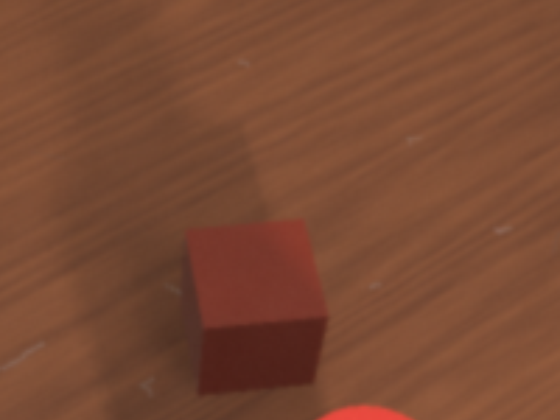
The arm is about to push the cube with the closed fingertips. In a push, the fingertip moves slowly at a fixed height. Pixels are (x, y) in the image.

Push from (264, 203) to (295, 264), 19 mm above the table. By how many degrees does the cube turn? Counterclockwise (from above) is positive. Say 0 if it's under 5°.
-21
